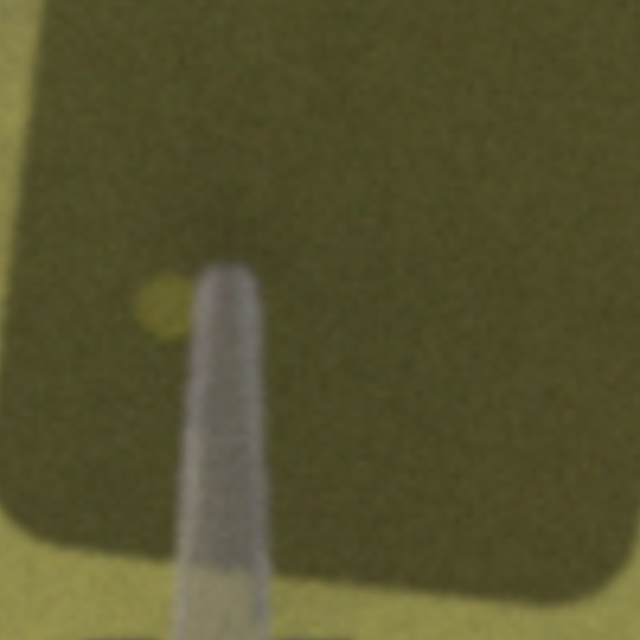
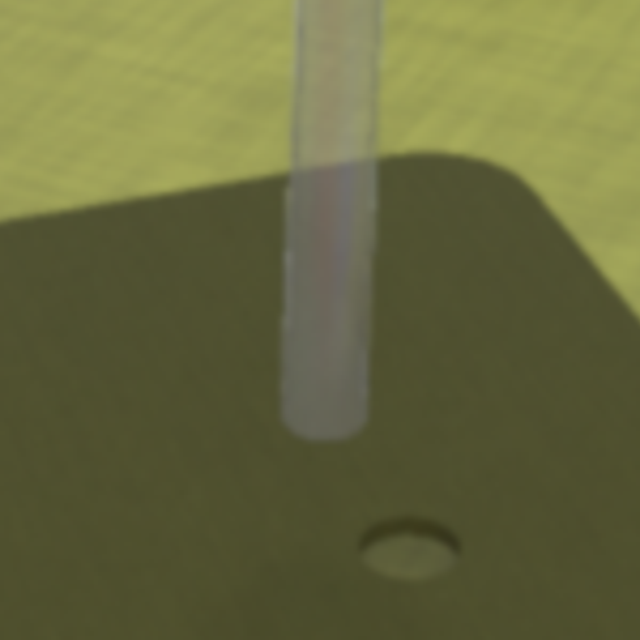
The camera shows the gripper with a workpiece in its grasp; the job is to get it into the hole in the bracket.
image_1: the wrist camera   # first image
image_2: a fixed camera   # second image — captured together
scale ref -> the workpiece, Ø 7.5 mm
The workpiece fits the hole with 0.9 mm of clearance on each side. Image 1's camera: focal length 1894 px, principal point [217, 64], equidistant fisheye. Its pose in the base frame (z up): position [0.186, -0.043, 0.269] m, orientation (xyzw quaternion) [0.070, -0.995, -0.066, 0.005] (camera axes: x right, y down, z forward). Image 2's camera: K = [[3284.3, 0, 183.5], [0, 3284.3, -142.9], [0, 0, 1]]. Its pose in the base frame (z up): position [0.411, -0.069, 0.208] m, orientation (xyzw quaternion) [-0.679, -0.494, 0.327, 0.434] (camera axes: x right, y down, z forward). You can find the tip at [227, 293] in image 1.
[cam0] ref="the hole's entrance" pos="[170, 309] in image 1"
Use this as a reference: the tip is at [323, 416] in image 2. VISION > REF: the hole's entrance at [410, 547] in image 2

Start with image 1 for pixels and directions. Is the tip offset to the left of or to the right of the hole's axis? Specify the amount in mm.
7 mm right

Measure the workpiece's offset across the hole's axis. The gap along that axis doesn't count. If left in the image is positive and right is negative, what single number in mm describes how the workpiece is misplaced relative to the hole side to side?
-7 mm

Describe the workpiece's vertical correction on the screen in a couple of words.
Move it down

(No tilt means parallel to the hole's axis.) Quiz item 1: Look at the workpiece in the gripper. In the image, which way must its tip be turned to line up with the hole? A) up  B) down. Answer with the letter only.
B

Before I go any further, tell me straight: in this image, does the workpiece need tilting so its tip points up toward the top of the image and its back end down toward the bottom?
No

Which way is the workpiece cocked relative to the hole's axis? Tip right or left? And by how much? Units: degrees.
1° right
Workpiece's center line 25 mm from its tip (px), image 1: [225, 356]
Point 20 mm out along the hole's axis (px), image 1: [166, 352]
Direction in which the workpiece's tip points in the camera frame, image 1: [0.01, -0.16, 0.99]
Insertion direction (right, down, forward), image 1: [0.00, -0.13, 0.99]
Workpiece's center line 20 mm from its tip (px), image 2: [330, 222]
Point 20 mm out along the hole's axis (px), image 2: [413, 358]
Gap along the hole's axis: 11 mm
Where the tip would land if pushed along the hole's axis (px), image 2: [322, 519]
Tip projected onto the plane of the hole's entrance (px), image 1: [226, 272]

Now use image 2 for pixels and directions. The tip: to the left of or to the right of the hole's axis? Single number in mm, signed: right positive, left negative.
-8

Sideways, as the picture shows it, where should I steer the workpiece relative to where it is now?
Further right
